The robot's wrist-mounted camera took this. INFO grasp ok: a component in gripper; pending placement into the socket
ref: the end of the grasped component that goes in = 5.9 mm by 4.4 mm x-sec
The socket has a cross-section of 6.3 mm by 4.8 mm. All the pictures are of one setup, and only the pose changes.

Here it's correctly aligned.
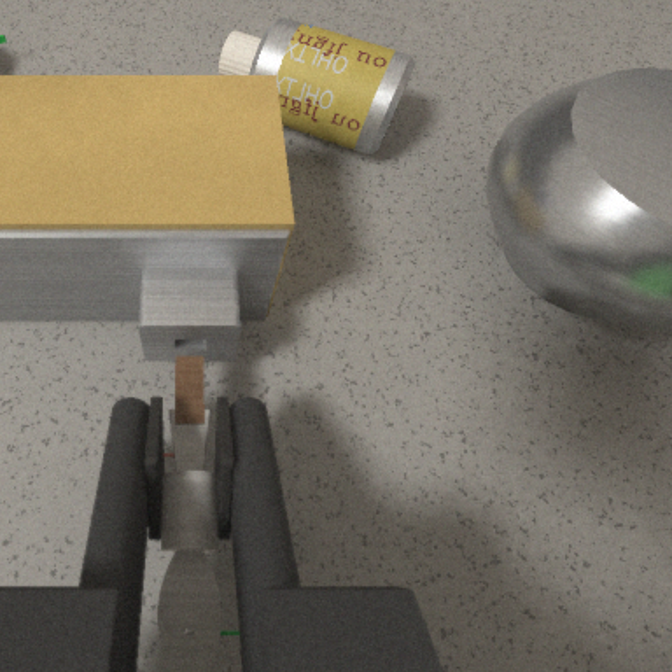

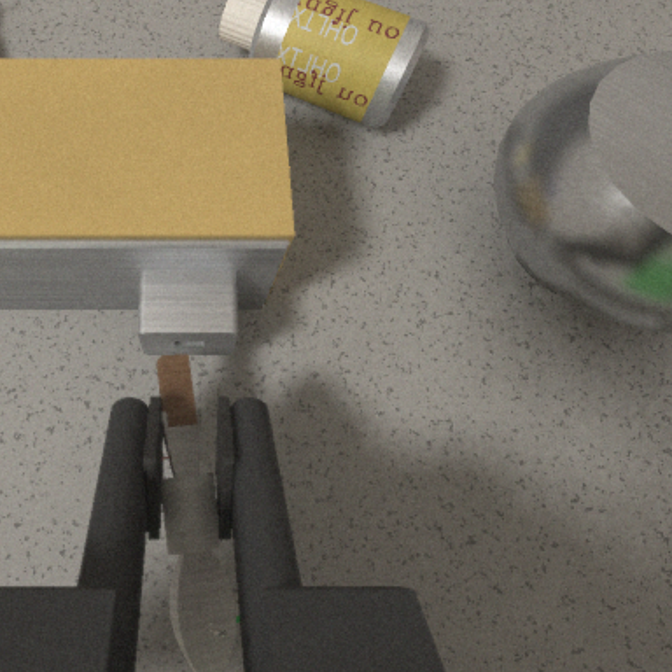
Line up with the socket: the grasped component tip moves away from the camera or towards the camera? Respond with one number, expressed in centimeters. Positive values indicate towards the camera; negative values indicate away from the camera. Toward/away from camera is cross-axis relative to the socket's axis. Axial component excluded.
-0.49
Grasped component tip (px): (172, 357)

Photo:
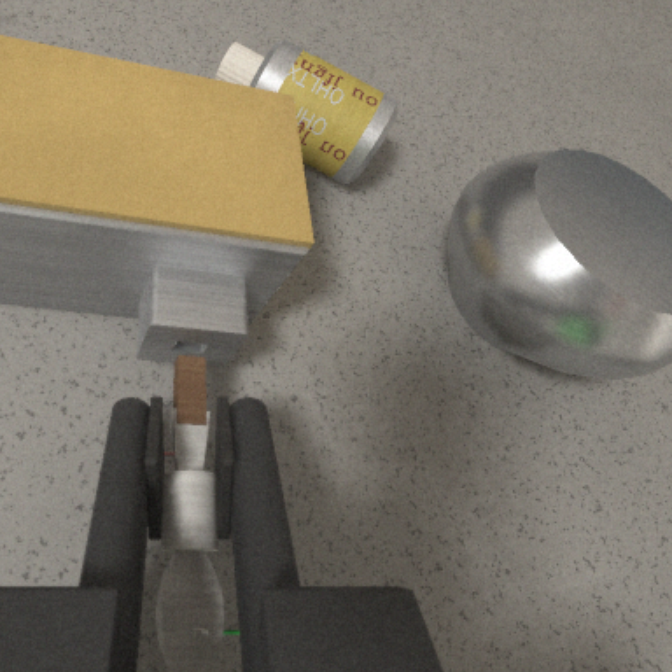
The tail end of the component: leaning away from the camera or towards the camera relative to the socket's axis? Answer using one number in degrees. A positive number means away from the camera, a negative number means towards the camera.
0.0
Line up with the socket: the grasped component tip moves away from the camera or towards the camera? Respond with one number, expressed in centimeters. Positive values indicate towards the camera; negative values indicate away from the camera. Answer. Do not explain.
0.01
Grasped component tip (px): (189, 359)

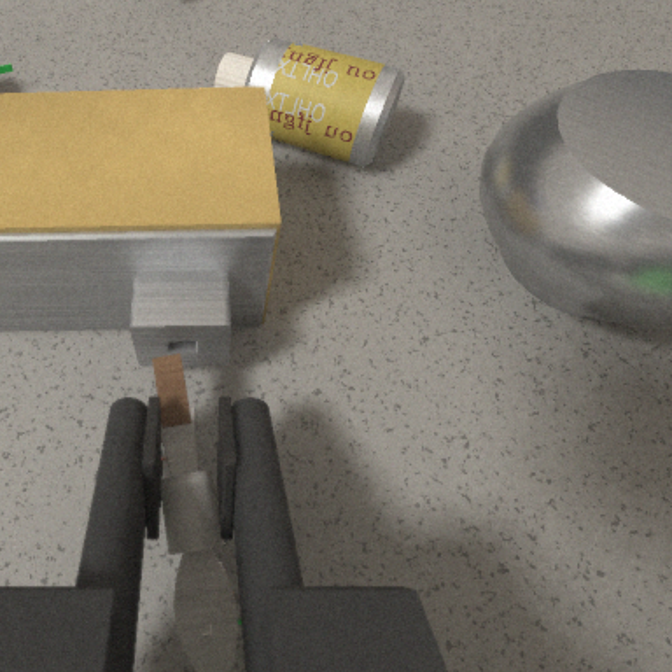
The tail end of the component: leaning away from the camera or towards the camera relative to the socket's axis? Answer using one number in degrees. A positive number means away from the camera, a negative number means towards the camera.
10.1
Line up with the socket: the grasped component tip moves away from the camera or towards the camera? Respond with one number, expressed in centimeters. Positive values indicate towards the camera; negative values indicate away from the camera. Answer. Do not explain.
-0.20
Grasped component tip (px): (167, 358)

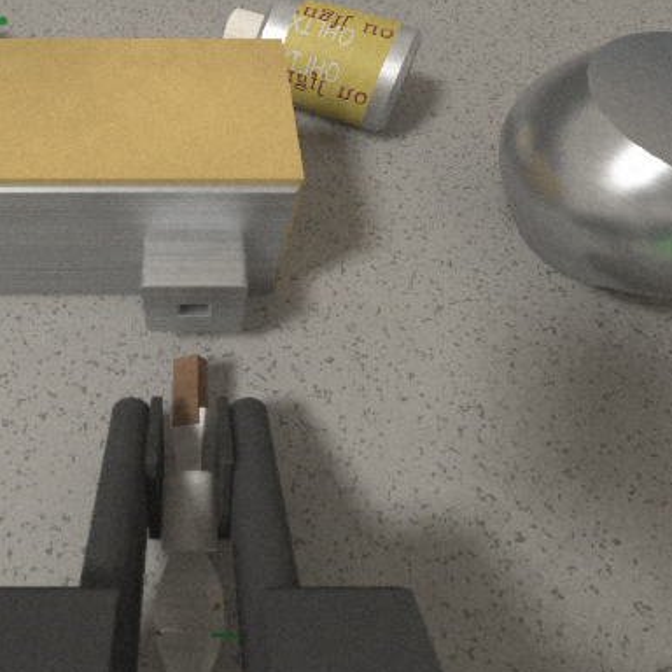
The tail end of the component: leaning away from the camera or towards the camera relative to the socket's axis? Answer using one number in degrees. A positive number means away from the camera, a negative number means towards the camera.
2.6
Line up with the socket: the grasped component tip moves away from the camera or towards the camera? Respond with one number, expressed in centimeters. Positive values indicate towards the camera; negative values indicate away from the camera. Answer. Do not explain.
0.84
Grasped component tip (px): (190, 359)

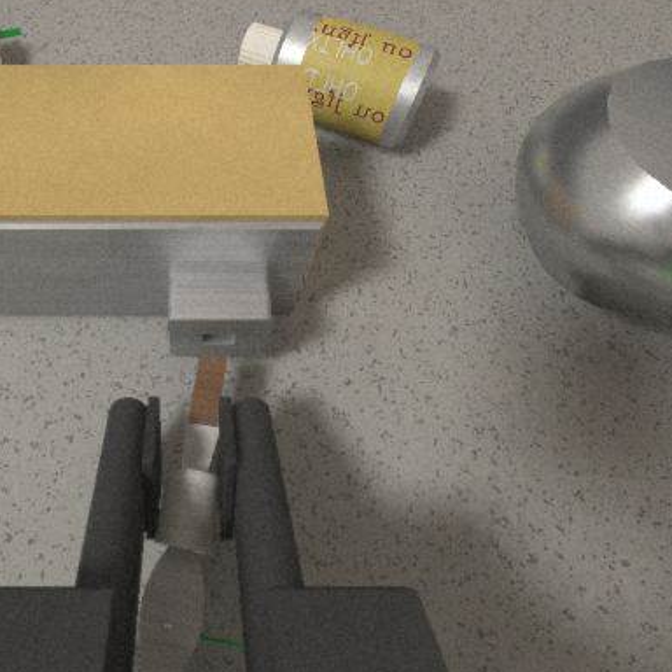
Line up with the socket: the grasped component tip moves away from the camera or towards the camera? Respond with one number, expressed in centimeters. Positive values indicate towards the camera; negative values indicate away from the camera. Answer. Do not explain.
0.27
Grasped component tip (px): (213, 360)

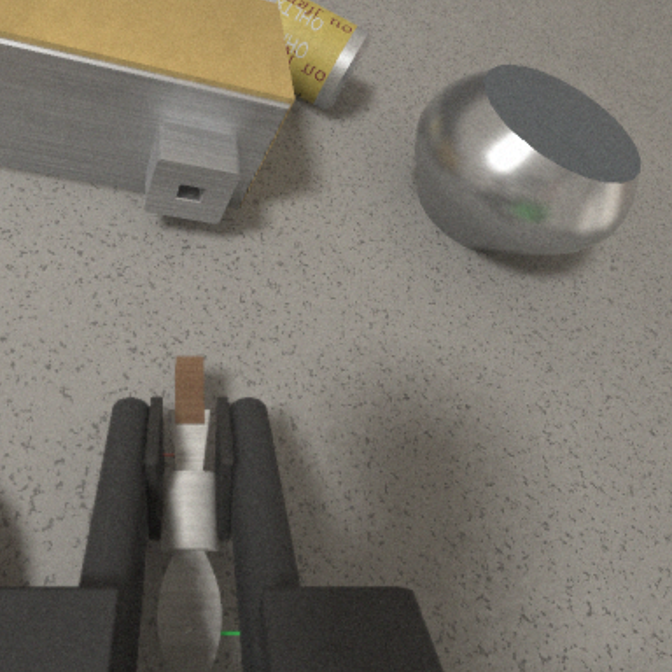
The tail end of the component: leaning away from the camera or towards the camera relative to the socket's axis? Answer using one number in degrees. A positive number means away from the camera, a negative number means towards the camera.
3.8
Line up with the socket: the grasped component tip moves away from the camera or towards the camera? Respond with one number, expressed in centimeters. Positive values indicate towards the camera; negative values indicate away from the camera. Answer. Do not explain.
0.46
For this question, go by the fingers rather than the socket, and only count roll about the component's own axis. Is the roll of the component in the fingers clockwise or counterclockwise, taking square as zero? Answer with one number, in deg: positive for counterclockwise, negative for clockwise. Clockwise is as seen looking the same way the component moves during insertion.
0.0
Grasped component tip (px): (189, 359)

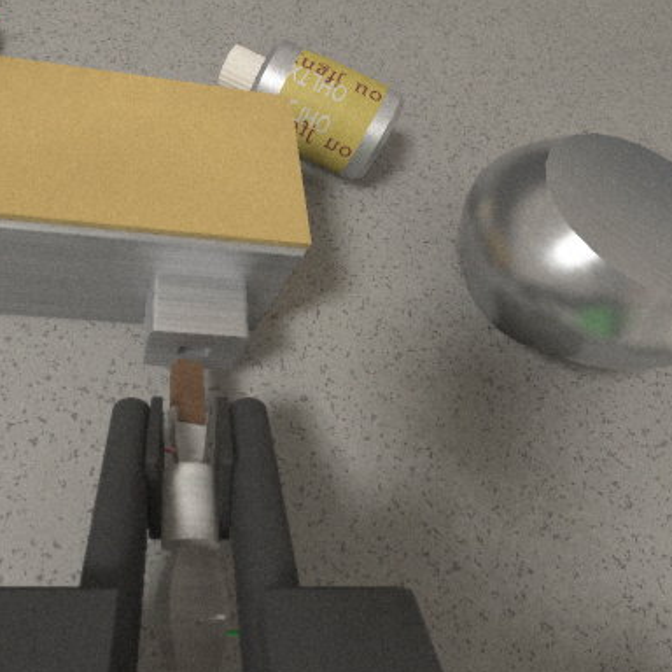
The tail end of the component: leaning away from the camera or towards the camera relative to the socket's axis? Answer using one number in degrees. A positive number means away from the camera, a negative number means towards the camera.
-10.1
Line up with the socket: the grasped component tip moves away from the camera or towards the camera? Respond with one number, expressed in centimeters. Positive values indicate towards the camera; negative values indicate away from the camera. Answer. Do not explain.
0.09
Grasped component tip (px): (186, 365)
